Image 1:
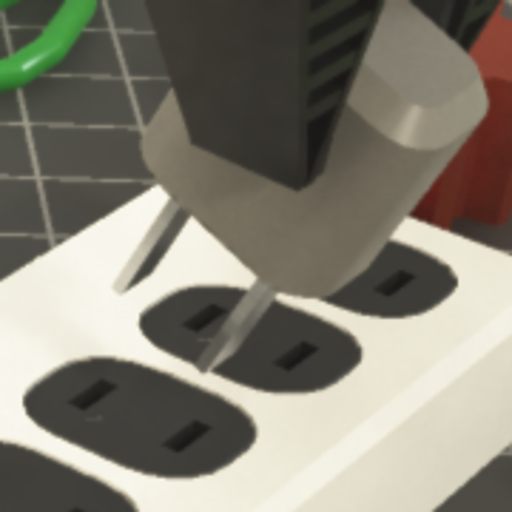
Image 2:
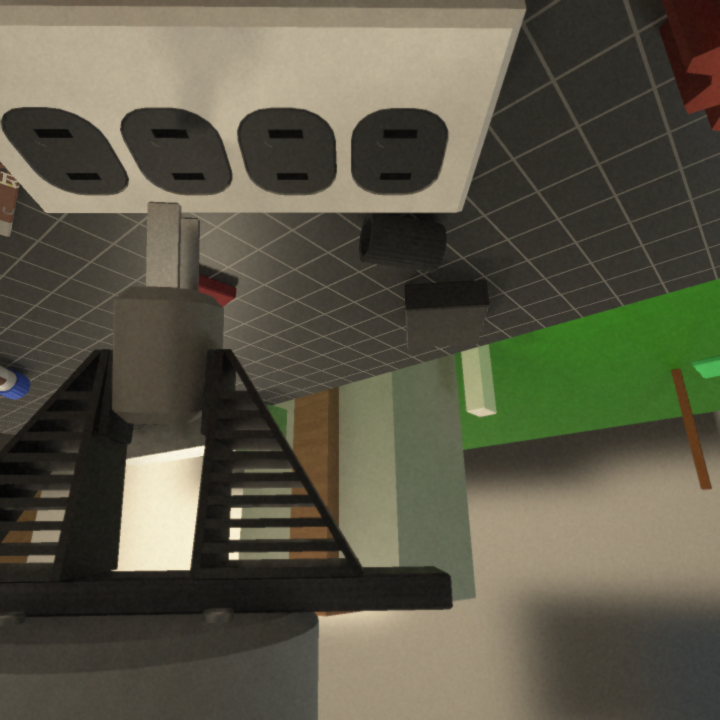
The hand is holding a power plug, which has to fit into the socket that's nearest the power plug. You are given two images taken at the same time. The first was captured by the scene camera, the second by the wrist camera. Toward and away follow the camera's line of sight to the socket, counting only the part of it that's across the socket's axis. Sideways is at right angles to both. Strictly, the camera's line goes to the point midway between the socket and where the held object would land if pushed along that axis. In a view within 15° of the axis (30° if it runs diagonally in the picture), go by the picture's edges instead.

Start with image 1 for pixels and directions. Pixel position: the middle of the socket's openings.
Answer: (139,415)

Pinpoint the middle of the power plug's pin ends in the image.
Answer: (171,321)

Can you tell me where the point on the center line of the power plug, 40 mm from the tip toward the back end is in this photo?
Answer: (354,59)

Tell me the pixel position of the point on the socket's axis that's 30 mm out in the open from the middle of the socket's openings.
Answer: (177,174)

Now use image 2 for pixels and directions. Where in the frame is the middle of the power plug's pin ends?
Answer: (175,210)

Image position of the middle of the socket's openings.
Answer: (179,156)

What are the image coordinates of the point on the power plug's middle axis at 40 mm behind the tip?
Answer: (171,395)

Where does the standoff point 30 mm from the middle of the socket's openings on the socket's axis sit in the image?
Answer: (162,274)

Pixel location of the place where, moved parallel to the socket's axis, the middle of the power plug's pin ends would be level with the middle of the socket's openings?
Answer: (182,163)

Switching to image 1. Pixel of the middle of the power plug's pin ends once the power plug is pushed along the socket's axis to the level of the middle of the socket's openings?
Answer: (154,422)

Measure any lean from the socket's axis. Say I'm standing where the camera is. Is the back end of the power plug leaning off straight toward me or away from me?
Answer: Toward

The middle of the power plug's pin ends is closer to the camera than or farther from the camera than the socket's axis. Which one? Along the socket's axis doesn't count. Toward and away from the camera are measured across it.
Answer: Closer

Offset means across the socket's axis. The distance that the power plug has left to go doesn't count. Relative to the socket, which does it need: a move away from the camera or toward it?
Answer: away
